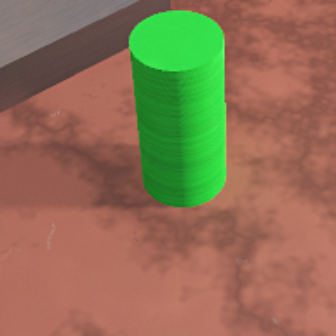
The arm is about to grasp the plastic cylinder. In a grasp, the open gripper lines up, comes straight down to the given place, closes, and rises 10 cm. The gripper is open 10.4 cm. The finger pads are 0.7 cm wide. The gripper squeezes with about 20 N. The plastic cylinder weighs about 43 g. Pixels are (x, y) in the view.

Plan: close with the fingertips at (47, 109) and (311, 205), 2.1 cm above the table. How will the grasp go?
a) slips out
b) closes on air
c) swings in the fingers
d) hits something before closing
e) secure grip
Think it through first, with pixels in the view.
Way in: clear.
The fingers overlap it by 4.4 cm from their tips.
Width at the pads: 2.6 cm
Once gripped, the pads press on it about 25° from head-on.
Weight: about 43 g
Center of mass: (180, 112), 1.0 cm horizontally from the middle of where it's gripped
The pads can hold that.
Answer: e
